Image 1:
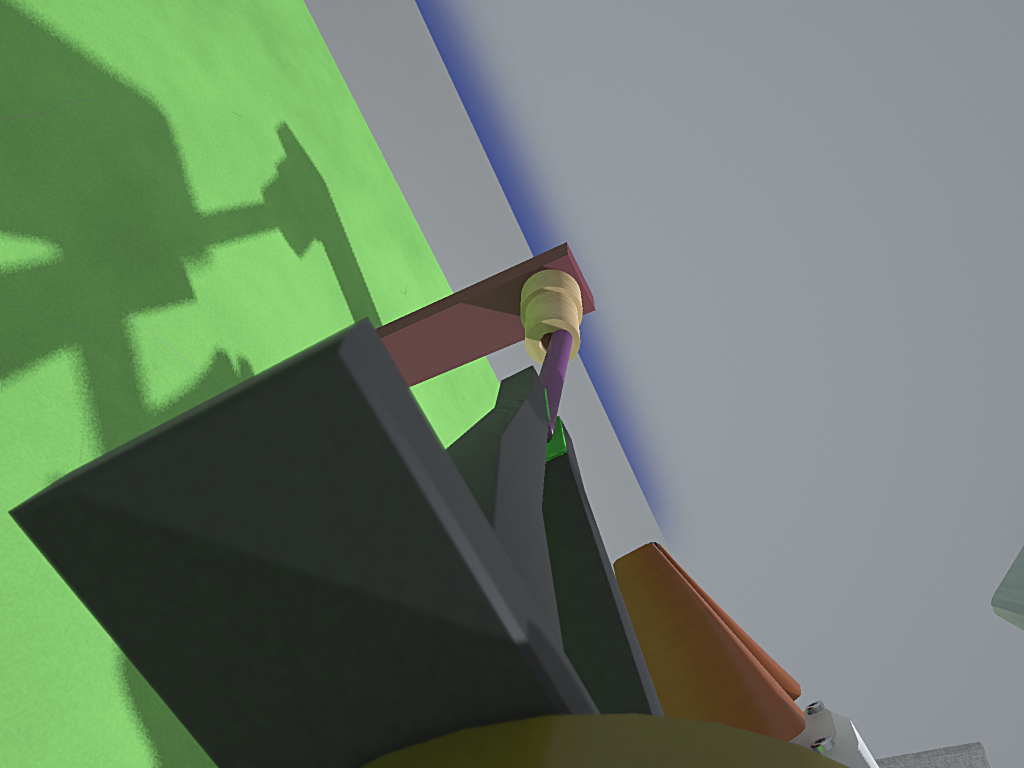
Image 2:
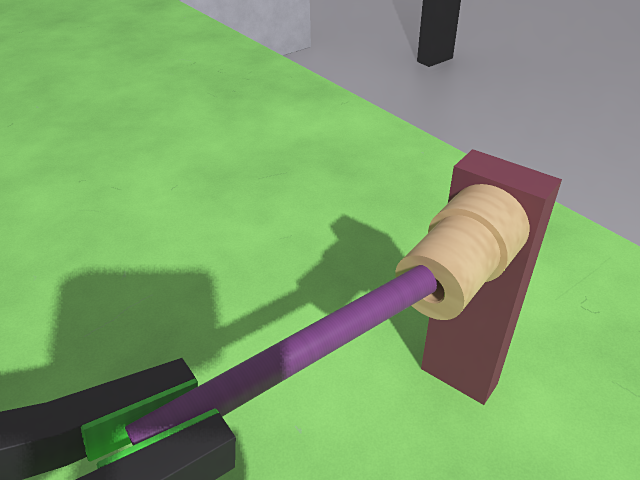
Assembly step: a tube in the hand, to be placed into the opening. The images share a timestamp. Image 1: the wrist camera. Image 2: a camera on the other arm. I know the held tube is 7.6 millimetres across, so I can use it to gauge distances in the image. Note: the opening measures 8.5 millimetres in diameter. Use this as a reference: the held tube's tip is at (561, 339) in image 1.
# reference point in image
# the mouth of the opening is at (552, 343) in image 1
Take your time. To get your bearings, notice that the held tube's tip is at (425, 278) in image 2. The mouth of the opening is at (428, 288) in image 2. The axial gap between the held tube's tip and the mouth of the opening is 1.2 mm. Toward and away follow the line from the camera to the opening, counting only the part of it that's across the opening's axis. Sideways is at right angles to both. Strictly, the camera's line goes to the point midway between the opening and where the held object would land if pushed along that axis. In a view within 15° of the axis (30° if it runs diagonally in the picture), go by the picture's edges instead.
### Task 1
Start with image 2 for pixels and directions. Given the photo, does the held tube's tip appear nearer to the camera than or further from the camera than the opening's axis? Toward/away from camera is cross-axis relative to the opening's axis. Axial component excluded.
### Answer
Nearer

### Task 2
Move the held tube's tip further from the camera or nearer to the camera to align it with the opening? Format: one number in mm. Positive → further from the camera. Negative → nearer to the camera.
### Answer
3.3

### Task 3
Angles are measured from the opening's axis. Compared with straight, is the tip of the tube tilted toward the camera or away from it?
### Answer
The tip is tilted 6° toward the camera.

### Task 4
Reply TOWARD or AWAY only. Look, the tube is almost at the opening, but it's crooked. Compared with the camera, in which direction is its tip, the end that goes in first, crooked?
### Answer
TOWARD

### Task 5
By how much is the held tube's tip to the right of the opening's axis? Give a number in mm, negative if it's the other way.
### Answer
-2.1

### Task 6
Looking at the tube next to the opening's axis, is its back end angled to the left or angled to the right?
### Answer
Left

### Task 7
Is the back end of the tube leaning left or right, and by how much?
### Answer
Left, 15°
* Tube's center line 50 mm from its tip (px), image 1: (547, 393)
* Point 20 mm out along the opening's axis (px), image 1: (553, 375)
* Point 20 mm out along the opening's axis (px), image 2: (384, 337)
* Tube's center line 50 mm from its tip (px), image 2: (250, 378)
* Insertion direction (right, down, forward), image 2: [0.62, -0.51, 0.59]
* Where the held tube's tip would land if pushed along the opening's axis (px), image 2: (428, 276)
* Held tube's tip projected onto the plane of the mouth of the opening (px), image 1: (561, 337)

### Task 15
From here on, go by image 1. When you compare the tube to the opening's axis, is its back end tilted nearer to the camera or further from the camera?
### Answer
Nearer
